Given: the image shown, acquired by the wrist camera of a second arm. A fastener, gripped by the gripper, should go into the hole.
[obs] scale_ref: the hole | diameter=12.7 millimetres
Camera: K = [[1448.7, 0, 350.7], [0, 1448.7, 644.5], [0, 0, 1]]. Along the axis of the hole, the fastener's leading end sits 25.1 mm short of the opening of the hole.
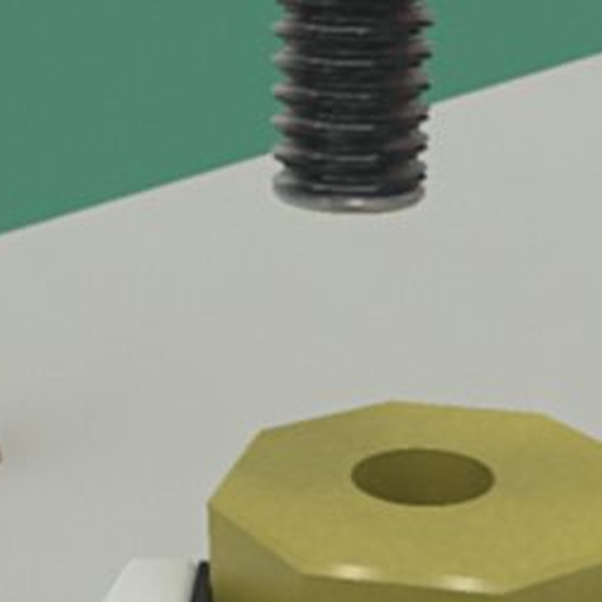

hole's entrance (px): [422, 476]
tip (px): [349, 196]
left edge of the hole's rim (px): [350, 474]
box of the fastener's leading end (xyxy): [272, 179, 424, 215]
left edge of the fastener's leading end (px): [272, 193]
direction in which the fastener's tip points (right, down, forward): [-0.03, 0.86, 0.50]
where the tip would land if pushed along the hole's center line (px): [345, 501]
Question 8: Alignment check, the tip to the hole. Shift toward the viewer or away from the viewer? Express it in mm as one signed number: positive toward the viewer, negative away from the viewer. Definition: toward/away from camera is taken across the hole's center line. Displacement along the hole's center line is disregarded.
-5.6
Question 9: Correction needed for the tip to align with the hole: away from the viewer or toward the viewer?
away
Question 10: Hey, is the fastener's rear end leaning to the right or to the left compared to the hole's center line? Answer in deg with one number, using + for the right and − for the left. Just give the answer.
+0.9
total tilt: 0.9 deg
